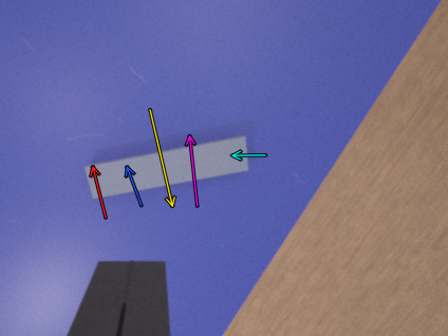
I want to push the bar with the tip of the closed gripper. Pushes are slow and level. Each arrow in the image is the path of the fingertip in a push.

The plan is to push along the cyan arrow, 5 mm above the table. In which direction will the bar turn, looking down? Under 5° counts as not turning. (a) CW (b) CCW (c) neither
c
